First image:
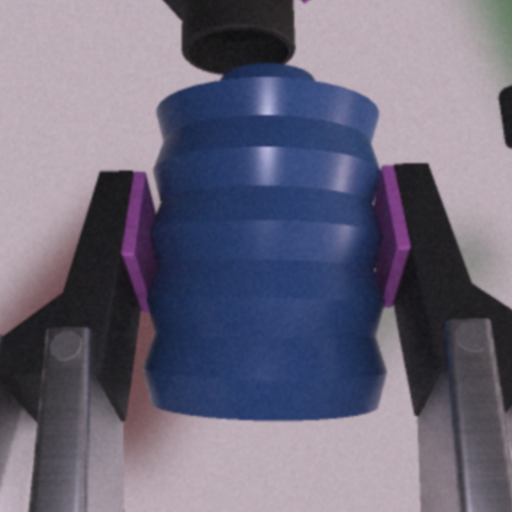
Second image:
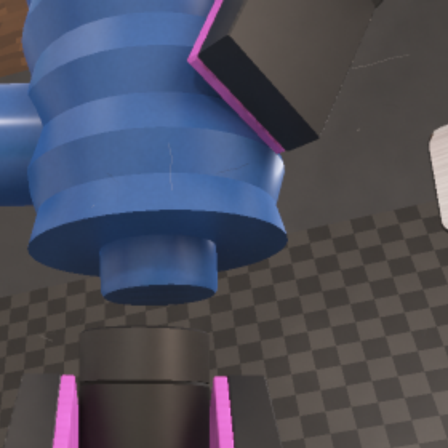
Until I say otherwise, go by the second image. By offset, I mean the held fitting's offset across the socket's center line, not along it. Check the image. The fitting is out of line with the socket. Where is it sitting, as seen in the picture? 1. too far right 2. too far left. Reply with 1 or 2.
1
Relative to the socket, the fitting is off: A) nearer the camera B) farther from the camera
A
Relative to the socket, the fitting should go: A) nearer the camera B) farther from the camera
B
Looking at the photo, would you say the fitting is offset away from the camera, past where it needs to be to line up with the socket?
No
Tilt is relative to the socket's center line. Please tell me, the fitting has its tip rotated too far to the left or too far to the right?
Too far to the right.
